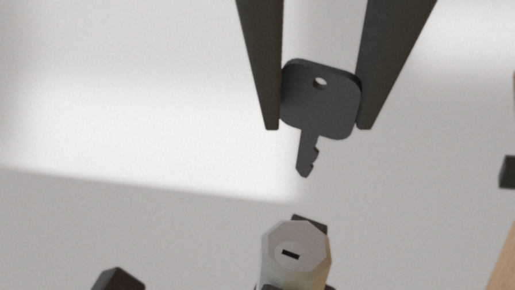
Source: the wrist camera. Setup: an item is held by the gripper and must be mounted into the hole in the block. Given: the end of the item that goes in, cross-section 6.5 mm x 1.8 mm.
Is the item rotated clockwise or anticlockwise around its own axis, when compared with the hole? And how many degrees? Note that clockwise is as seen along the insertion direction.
0.0 degrees
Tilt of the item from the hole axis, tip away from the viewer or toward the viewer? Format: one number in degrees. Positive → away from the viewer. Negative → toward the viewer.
-0.3
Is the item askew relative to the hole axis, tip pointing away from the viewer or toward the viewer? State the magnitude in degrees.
Toward, 0.3 degrees
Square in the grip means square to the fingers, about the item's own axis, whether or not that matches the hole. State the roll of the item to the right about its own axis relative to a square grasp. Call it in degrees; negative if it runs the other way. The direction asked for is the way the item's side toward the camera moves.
-22.1
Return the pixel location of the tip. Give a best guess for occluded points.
(304, 175)
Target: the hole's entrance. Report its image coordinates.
(290, 254)
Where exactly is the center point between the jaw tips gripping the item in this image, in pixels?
(316, 112)
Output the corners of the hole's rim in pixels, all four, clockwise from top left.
(283, 249), (300, 255), (298, 260), (281, 253)
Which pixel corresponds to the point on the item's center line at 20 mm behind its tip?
(312, 131)
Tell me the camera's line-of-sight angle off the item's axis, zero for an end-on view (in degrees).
41.4 degrees
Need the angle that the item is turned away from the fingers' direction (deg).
6.5 degrees
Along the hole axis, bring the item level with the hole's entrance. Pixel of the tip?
(290, 254)
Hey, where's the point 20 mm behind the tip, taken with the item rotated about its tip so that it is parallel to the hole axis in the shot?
(312, 132)
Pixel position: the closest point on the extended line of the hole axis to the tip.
(304, 175)
